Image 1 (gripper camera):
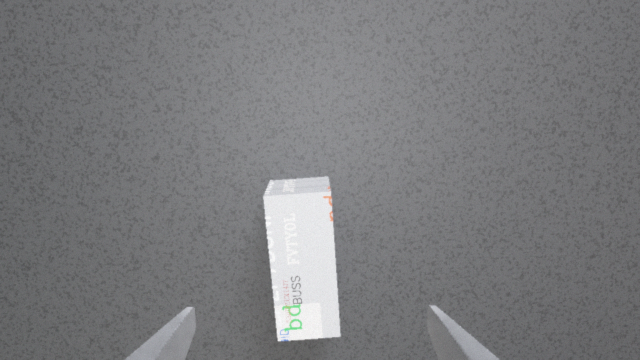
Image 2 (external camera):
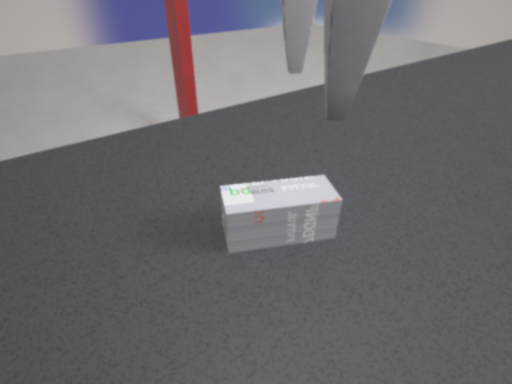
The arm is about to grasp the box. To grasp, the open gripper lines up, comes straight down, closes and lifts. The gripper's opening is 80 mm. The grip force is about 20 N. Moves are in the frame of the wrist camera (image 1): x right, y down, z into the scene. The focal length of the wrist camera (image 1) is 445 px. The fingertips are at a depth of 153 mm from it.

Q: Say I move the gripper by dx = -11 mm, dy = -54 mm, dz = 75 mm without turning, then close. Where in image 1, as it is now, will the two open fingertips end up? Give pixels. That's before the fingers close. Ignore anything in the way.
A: (214, 166) and (371, 167)

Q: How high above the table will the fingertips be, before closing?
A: 21 mm

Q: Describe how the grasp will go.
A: The fingers miss it, and close on air.

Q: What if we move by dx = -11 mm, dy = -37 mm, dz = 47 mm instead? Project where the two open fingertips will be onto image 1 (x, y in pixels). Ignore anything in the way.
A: (199, 202) and (377, 201)

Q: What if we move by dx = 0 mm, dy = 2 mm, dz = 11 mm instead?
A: (203, 313) and (420, 311)
